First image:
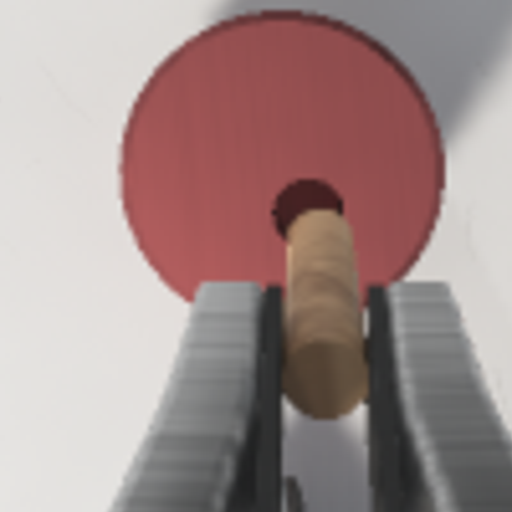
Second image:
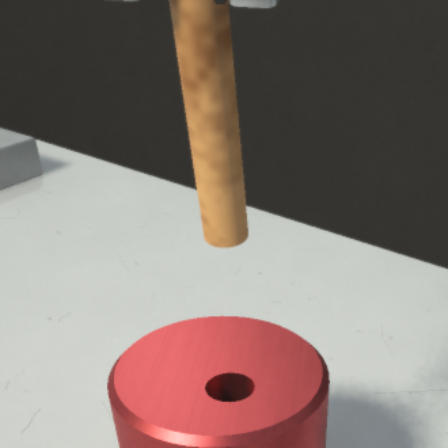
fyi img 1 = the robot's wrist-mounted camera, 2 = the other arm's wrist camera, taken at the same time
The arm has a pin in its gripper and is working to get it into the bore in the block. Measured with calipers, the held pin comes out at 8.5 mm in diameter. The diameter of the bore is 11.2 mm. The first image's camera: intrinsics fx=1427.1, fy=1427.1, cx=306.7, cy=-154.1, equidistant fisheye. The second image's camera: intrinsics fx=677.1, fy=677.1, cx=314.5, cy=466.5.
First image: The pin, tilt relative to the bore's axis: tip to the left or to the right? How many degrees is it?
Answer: 1° right

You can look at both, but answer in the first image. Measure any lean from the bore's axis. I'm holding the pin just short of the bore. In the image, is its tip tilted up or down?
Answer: Up

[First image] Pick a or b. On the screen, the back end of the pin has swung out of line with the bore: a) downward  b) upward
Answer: a
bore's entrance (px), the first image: (308, 213)
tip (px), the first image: (320, 240)
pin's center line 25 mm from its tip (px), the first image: (322, 297)
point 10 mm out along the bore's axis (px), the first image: (309, 220)
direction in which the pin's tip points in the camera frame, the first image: [0.00, 0.01, 1.00]
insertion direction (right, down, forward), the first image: [-0.01, 0.15, 0.99]
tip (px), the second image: (226, 235)
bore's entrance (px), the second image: (230, 387)
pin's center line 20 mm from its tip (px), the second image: (213, 127)
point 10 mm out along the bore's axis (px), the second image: (227, 349)
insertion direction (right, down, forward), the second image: [-0.03, 0.73, 0.68]
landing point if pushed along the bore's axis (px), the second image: (234, 387)
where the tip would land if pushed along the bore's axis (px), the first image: (315, 212)

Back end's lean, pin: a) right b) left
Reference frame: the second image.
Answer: b

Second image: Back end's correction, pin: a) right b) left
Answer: a
